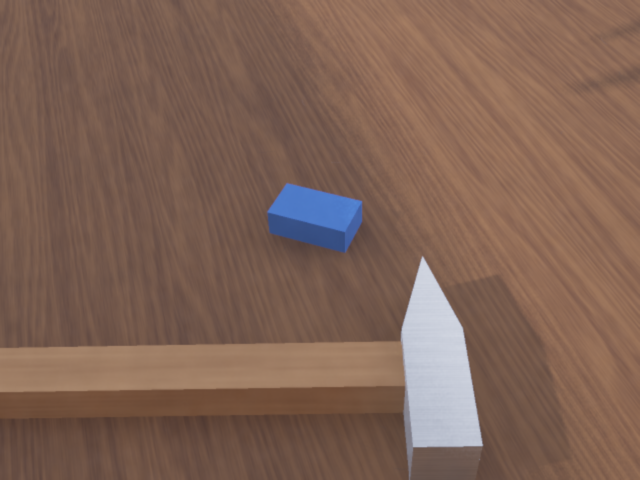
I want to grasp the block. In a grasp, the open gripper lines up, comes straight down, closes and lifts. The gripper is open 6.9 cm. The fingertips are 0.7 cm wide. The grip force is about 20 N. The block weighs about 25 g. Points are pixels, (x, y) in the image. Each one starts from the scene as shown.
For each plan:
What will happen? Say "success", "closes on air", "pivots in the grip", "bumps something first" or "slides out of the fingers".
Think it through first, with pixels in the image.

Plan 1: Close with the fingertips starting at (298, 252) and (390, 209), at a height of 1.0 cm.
Way in: clear.
The fingers overlap it by 0.8 cm from their tips.
They meet a corner or a slope.
That's too steep for friction to hold.
Answer: slides out of the fingers

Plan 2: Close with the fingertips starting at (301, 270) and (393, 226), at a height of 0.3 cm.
Way in: clear.
The fingers overlap it by 1.5 cm from their tips.
They meet a corner or a slope.
That's too steep for friction to hold.
Answer: slides out of the fingers

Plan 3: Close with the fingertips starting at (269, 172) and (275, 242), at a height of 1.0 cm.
Way in: clear.
The fingers overlap it by 0.8 cm from their tips.
They meet a corner or a slope.
That's too steep for friction to hold.
Answer: slides out of the fingers
